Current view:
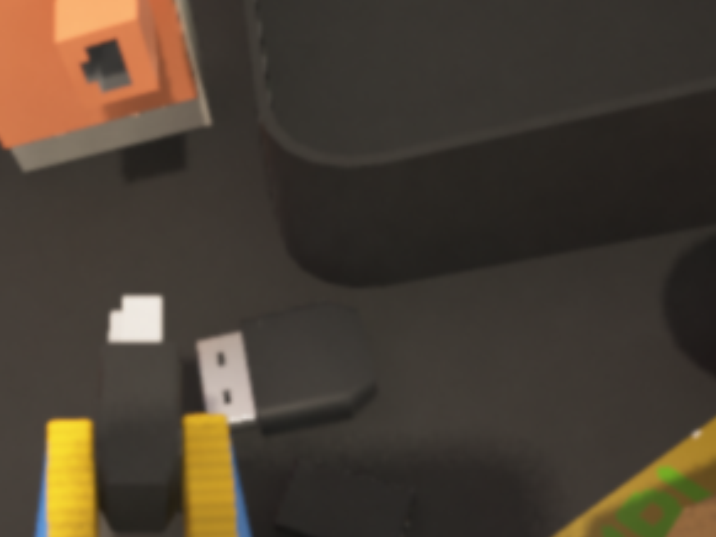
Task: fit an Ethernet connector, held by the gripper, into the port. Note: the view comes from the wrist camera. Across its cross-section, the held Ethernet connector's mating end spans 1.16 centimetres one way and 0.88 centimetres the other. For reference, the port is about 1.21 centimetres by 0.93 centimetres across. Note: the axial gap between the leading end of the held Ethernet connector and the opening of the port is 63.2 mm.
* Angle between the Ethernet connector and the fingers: 17.5°
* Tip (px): (142, 321)
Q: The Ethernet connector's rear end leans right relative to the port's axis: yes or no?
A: No
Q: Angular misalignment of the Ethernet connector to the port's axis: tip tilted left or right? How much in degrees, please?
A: Right, 3.1°
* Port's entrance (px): (109, 66)
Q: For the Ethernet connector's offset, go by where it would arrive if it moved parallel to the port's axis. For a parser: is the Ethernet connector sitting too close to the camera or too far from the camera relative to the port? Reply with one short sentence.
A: It is too far from the camera.
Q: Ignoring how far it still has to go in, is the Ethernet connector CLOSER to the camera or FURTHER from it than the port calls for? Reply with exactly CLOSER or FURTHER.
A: FURTHER
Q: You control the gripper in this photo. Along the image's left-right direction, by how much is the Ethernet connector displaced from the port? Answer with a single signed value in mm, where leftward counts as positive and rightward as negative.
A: -4.6 mm
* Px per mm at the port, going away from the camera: 4.0
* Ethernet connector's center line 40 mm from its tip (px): (137, 497)
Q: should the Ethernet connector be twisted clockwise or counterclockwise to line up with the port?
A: counterclockwise
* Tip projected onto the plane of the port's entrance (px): (130, 71)
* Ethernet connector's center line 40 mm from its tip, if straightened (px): (152, 534)
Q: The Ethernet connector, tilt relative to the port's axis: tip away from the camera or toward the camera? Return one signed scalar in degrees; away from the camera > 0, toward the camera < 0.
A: 17.2
